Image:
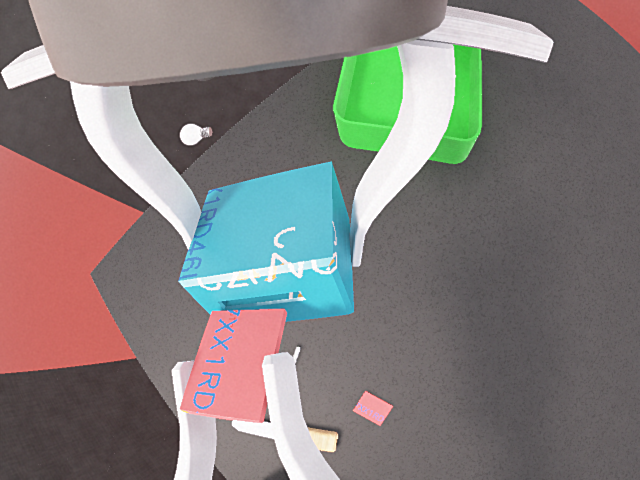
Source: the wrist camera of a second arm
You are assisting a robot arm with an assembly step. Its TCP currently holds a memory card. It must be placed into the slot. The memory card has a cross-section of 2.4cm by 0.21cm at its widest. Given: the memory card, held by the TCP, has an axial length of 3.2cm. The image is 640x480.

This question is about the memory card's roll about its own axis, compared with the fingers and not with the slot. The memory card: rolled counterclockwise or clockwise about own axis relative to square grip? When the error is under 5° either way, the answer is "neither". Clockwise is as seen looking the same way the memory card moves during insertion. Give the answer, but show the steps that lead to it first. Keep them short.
Across its leading end, its midline runs from (213, 312) to (285, 310)
Square in the fingers, that would run from (214, 313) to (285, 308)
So it's rolled about 3° clockwise
Answer: neither
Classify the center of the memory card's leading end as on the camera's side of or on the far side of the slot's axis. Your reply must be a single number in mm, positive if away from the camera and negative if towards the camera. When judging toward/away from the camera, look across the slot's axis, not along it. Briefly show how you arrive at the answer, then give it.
Leading end at (247, 311), slot at (260, 301)
Gap along the axis ≈ 3.1 mm
Pushed straight in, it lands at (249, 302)
Its miss has a component of 3.1 px away from the camera
Scale that way ≈ 1.76 px/mm
Offset = 3.1 / 1.76 = 1.8 mm
Answer: 1.8
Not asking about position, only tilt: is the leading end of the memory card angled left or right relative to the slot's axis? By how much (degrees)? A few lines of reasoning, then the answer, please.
Leading end at (247, 311)
30 mm back along its center line: (220, 409)
If it were straight, that would be at (234, 413)
The difference has a component of 14.5 px left
At about 4.01 px/mm, that's 14.5 / 4.01 = 3.6 mm
Its back end leans asin(3.6 / 30) = 7° that way, so its leading end points right
Answer: 7° right
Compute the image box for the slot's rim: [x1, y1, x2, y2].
[220, 292, 303, 308]
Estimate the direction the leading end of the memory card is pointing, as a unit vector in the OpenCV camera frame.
[0.13, -0.72, 0.68]
